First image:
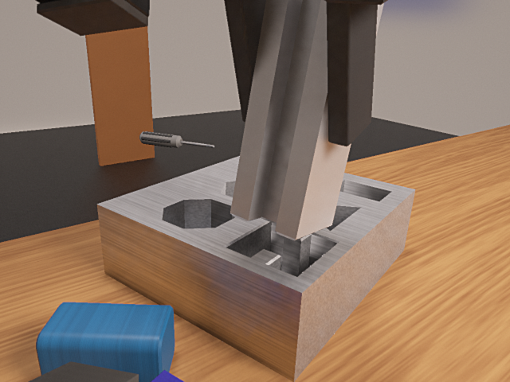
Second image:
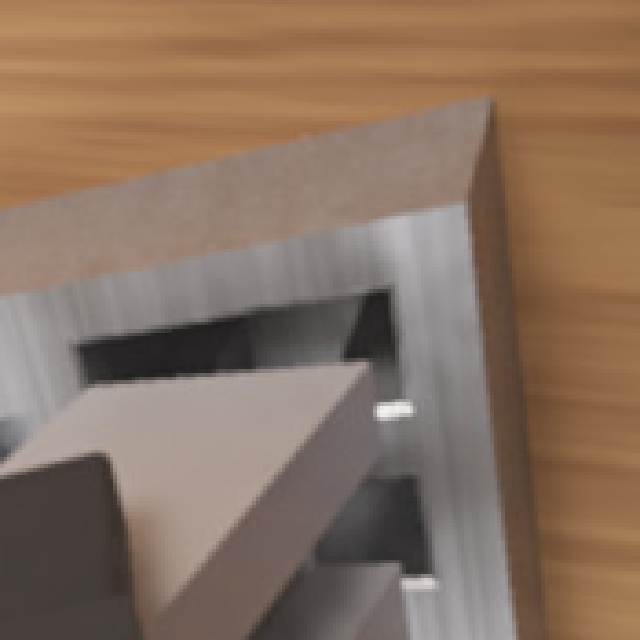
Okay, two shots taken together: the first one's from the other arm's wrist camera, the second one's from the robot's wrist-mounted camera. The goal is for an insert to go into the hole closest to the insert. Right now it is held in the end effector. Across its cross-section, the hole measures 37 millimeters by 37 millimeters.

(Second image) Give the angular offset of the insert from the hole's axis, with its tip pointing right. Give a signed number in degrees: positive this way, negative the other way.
10

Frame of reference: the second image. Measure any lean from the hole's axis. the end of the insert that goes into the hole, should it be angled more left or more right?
left

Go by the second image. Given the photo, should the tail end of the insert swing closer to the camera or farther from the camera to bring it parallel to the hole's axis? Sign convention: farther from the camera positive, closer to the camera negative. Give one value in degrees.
-3

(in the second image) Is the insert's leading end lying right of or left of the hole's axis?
Right

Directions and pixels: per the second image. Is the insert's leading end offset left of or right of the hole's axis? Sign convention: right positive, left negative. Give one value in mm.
1.9

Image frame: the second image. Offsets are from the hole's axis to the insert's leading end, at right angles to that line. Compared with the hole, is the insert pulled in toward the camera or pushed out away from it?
Pulled in

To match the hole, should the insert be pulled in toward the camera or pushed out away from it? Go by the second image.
Pushed out
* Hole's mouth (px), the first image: [282, 243]
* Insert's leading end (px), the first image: [281, 221]
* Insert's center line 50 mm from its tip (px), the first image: [304, 108]
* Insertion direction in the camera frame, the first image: [-0.04, 0.93, 0.36]
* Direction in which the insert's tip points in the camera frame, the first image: [-0.17, 0.95, 0.24]
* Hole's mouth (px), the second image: [253, 464]
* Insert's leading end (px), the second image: [253, 508]
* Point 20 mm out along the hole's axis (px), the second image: [219, 545]
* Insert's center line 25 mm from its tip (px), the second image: [162, 617]
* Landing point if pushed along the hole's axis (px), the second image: [272, 460]
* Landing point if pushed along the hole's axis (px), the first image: [280, 245]
